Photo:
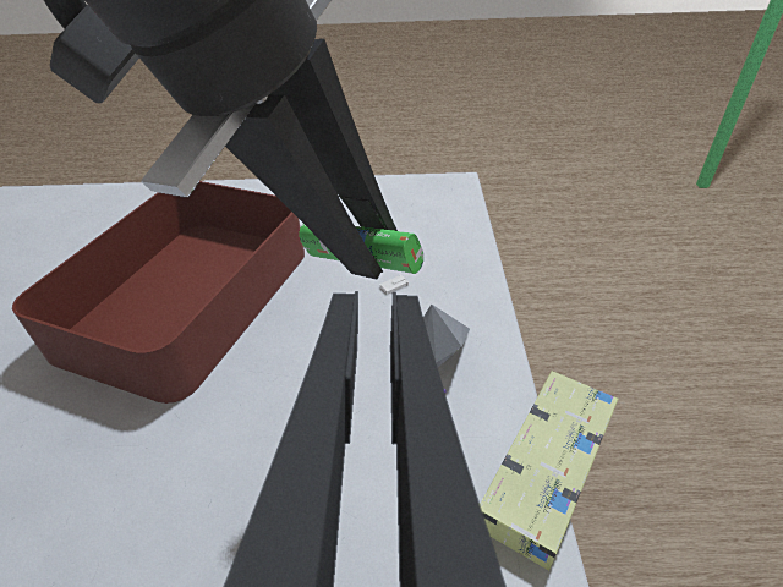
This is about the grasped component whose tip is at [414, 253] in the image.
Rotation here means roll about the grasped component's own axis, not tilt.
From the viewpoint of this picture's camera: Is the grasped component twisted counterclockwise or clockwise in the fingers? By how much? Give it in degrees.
Clockwise, 8°
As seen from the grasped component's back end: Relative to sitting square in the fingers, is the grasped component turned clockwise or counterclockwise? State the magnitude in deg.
Counterclockwise, 8°
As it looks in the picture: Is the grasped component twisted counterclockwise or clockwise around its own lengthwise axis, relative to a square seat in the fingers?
Clockwise
